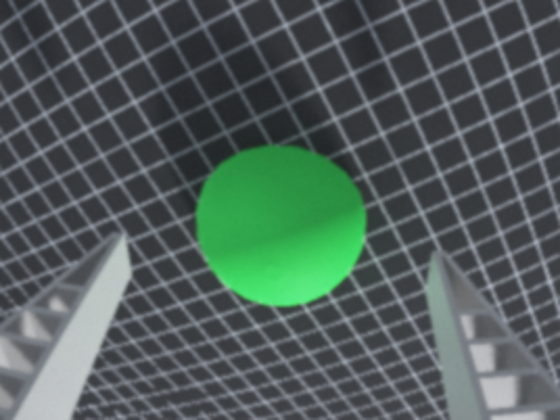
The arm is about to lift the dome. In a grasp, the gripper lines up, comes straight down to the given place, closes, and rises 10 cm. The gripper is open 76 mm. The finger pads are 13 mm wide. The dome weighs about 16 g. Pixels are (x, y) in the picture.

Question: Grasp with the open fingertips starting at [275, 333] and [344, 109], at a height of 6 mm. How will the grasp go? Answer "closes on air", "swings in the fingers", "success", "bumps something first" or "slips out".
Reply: success
